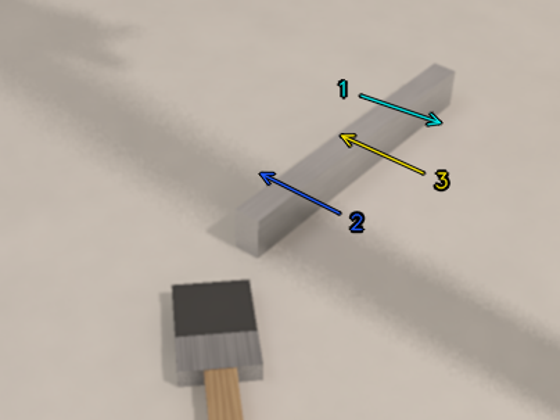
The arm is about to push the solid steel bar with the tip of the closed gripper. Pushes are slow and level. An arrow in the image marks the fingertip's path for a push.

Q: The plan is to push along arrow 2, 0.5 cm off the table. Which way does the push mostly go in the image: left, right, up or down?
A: left

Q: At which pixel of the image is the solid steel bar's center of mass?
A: [354, 151]

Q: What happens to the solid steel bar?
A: It slides, and turns clockwise by about 25° (seen from above).
